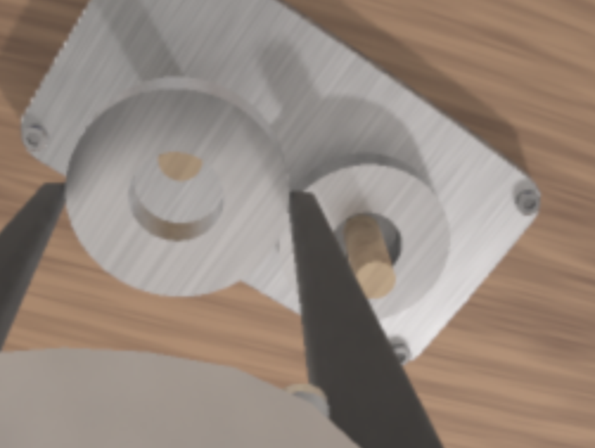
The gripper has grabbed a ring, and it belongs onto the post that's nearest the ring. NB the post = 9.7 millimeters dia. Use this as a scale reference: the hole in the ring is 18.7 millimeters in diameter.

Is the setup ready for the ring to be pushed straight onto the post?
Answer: Yes. It's lined up and straight, so push it straight on.

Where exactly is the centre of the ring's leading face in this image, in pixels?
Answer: x=179, y=180

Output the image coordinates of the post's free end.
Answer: x=180, y=160

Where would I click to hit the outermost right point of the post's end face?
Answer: x=202, y=164

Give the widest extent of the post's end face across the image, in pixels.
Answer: 45

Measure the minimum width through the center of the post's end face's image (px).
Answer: 42

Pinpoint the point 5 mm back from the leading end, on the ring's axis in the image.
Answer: x=177, y=190

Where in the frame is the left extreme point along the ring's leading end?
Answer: x=75, y=158

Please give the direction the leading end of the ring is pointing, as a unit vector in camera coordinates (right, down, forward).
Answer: [0.05, -0.43, 0.90]

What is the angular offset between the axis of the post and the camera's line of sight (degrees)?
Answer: 20.2

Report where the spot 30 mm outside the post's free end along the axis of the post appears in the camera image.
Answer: x=168, y=215

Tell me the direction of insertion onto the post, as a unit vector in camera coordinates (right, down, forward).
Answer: [0.04, -0.42, 0.90]

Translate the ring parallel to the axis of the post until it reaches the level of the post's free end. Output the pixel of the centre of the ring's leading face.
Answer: x=183, y=159

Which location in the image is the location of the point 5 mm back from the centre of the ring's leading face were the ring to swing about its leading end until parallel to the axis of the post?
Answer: x=177, y=189
